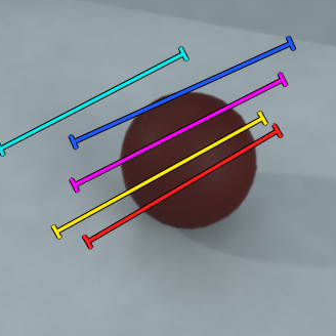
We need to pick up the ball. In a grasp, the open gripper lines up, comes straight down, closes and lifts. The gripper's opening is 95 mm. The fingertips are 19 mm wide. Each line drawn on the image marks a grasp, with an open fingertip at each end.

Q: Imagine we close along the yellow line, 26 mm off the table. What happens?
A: It's held firmly, and lifts cleanly.
